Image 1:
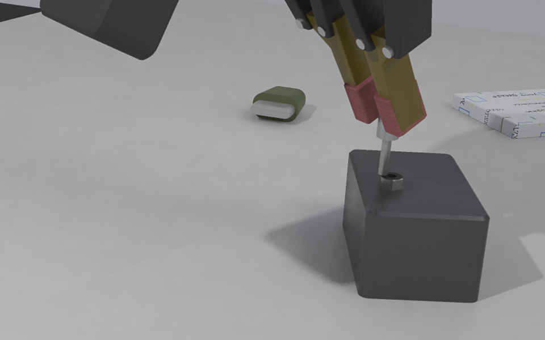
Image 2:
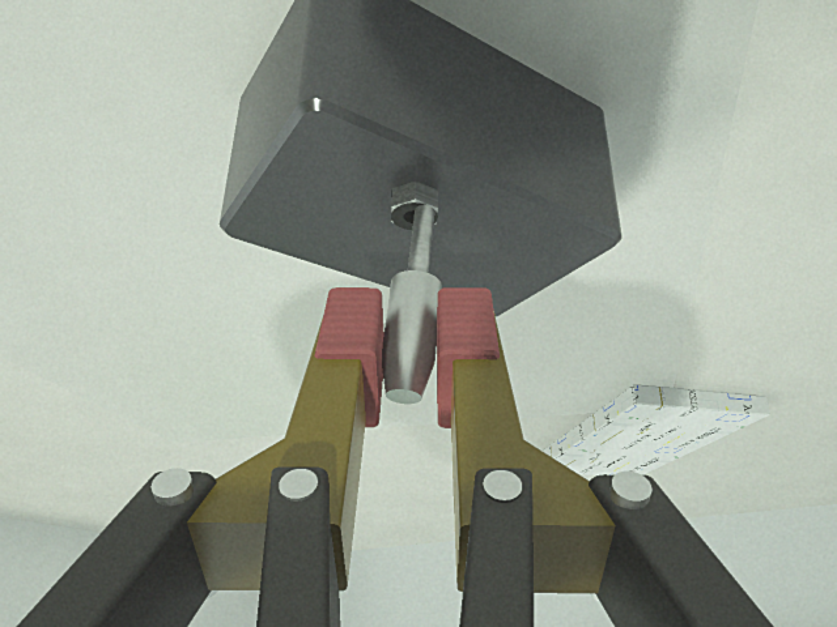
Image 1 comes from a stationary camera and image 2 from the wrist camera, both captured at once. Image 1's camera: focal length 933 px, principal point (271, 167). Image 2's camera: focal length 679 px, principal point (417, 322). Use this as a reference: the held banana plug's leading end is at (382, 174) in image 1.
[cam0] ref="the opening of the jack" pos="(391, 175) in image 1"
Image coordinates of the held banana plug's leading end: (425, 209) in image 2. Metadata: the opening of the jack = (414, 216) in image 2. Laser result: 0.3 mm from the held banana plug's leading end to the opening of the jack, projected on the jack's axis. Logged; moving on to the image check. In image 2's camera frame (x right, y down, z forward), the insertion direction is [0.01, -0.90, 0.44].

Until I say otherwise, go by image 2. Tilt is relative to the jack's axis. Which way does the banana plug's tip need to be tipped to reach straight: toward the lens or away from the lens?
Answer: Toward the lens, by 3°.
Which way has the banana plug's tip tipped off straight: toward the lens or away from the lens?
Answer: Away from the lens, by 3°.
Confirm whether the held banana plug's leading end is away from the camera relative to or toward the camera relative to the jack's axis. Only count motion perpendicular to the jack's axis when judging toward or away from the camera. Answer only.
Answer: toward
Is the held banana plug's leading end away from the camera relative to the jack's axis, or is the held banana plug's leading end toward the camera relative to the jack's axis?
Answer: toward
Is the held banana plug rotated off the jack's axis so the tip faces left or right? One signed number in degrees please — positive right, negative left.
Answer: 5
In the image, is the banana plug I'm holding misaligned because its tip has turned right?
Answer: Yes
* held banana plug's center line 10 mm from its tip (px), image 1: (385, 153)
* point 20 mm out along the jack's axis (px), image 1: (396, 131)
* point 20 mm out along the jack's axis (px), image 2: (413, 303)
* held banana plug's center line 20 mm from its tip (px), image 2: (415, 293)
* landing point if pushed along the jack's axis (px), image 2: (425, 207)
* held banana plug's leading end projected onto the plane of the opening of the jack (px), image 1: (382, 175)
